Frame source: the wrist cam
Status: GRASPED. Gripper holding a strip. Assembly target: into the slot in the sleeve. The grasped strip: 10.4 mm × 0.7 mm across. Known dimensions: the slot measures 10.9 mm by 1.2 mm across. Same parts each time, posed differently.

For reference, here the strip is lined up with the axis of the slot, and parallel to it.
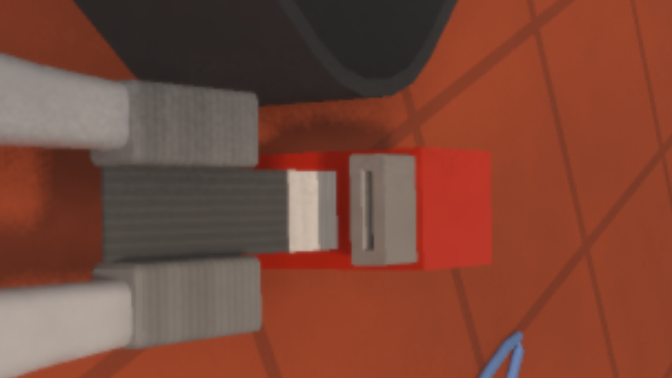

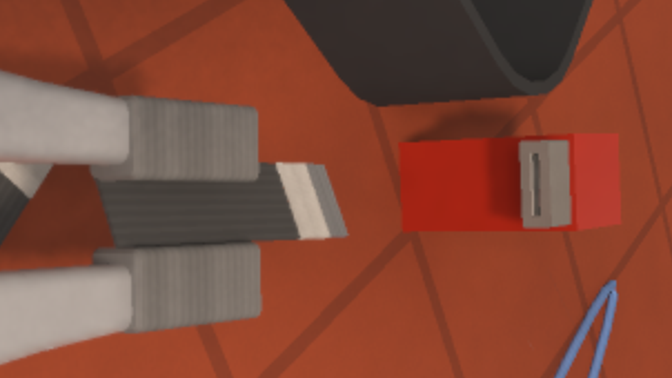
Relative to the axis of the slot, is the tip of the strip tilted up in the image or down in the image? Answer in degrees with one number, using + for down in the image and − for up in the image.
+2.4
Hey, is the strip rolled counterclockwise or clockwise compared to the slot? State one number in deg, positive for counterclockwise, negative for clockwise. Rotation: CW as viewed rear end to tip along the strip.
+22.1
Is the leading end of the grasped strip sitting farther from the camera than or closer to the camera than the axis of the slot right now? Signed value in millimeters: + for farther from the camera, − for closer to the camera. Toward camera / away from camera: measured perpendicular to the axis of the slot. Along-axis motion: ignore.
-2.2
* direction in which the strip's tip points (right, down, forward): [0.52, 0.00, 0.86]
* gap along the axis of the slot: 62.3 mm

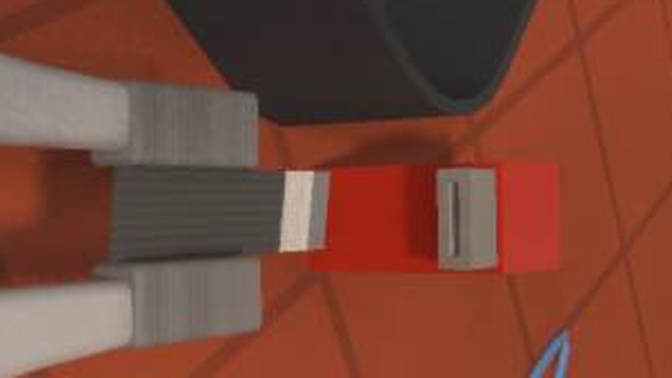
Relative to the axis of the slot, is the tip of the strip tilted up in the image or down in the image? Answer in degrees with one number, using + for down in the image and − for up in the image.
-0.1
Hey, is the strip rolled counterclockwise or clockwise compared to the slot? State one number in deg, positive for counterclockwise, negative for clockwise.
-7.0
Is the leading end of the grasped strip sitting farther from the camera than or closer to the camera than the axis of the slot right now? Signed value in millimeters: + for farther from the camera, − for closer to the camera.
+3.3
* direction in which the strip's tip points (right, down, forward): [0.45, 0.00, 0.89]
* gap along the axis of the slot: 28.2 mm

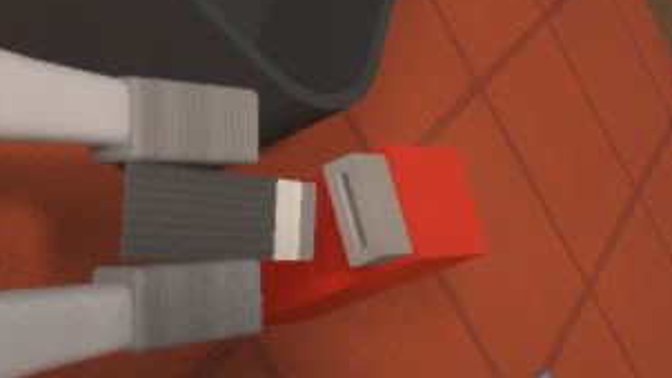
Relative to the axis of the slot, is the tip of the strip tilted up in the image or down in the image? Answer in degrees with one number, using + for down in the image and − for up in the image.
+2.7
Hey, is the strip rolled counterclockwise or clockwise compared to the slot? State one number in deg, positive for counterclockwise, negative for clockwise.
-20.4
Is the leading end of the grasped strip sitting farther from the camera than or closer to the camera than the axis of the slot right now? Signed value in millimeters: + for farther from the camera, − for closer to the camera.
-0.8
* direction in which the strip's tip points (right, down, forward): [0.37, 0.05, 0.93]
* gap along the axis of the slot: 10.3 mm

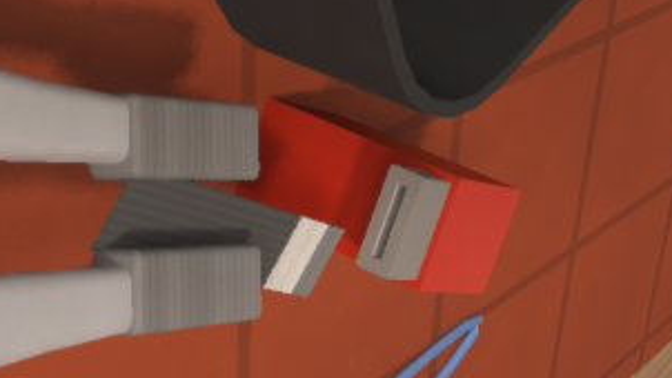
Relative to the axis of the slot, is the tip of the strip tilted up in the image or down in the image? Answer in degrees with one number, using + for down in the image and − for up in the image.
+6.2
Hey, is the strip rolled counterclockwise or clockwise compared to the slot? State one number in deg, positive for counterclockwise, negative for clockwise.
-6.9
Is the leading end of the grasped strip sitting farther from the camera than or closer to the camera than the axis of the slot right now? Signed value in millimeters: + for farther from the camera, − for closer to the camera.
+2.4
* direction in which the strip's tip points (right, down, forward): [0.45, 0.19, 0.87]
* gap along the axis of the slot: 11.4 mm

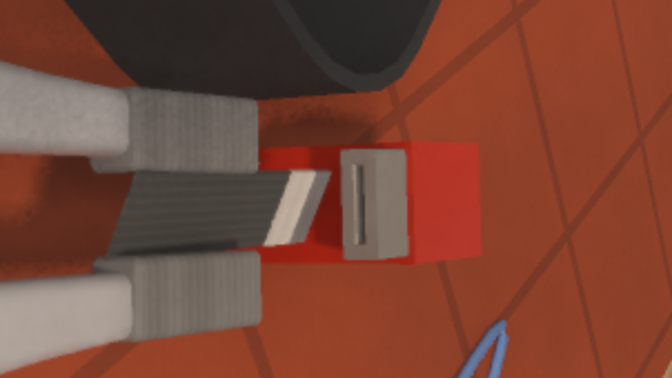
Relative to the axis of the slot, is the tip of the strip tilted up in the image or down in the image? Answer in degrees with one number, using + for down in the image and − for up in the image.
-0.3
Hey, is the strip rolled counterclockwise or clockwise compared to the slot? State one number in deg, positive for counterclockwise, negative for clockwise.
-25.9
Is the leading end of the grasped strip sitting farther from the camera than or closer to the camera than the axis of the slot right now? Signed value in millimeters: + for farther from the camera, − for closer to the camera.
+1.7
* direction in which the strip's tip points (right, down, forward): [0.40, -0.02, 0.92]
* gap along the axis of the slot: 8.0 mm

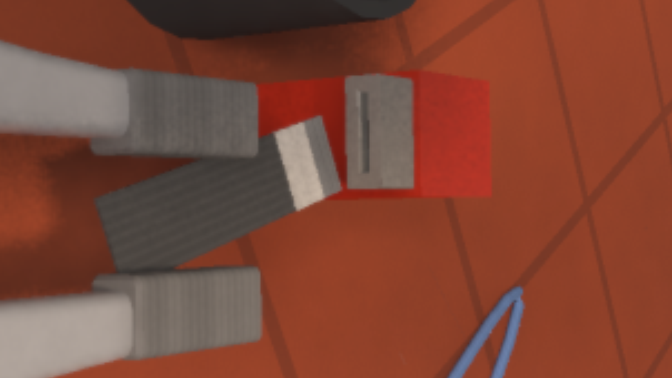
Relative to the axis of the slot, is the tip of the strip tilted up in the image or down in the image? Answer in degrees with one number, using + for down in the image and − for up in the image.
-15.6
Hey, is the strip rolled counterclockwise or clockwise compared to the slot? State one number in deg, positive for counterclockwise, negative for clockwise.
+6.3
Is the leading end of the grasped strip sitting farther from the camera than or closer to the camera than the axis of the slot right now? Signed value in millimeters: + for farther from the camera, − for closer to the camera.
+2.0
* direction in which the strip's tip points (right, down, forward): [0.49, -0.27, 0.83]
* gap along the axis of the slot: 4.8 mm

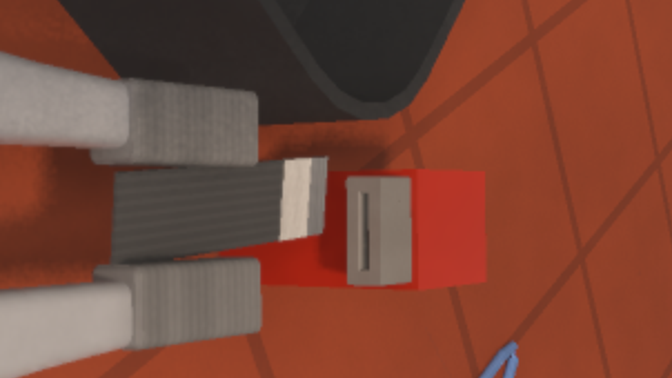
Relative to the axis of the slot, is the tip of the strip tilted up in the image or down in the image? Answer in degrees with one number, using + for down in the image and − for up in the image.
-4.0
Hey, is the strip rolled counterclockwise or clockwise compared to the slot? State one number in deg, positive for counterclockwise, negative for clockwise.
-7.7
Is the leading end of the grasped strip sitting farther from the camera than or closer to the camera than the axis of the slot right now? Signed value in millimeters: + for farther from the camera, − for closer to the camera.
-0.9
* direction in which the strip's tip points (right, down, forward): [0.45, -0.07, 0.89]
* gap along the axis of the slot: 10.4 mm
